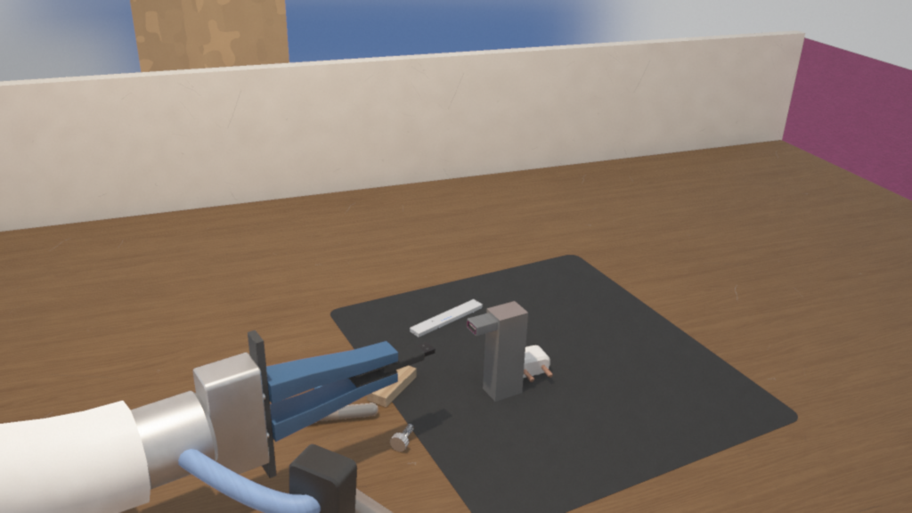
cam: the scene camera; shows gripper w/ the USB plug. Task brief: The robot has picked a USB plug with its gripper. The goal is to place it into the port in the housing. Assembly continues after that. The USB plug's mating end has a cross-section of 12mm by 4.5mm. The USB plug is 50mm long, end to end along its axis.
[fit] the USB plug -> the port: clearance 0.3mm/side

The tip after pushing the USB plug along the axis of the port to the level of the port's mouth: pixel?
(478, 334)

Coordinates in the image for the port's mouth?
(471, 327)

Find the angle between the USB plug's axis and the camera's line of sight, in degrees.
58 deg

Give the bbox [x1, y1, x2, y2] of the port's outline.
[467, 321, 475, 333]

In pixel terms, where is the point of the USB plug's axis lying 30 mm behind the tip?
(400, 358)

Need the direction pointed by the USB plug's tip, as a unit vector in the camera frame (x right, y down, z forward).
[0.78, -0.22, 0.58]

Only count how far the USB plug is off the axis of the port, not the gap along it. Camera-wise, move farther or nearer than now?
Farther

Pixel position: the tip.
(430, 347)

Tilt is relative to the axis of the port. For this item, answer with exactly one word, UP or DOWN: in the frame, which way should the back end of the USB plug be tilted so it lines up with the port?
UP

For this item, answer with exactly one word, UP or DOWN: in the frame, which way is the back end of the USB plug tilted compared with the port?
DOWN

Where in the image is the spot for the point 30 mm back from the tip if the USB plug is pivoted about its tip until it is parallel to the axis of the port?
(397, 357)

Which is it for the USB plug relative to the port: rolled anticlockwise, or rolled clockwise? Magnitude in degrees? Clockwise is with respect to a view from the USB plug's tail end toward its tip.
Can't tell exactly from this view: somewhere between 20 deg clockwise and 12 deg anticlockwise. A closer look or another angle would help.

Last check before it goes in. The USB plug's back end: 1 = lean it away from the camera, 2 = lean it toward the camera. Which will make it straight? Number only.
1

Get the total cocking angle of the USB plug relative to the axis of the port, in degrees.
10 deg
